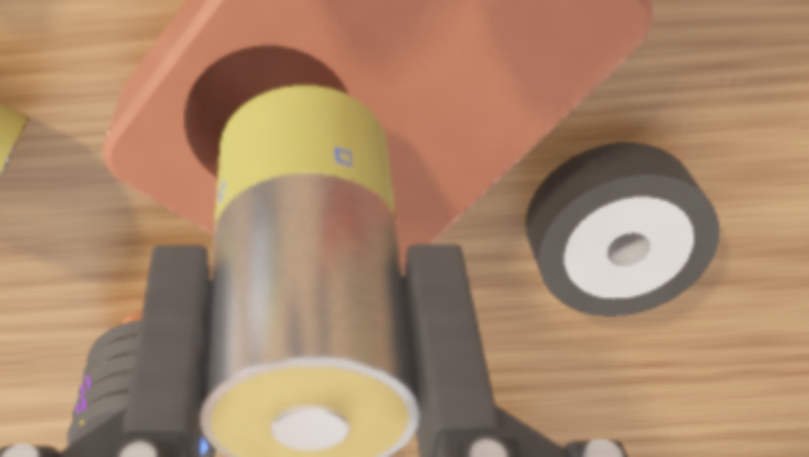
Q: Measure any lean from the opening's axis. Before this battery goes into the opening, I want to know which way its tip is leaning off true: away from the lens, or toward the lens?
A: Toward the lens
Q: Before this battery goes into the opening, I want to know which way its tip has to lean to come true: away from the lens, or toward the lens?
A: Away from the lens
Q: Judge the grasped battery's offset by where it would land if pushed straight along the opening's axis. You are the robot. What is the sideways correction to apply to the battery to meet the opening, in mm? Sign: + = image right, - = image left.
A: -7.1 mm
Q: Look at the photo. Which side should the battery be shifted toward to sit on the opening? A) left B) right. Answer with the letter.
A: A
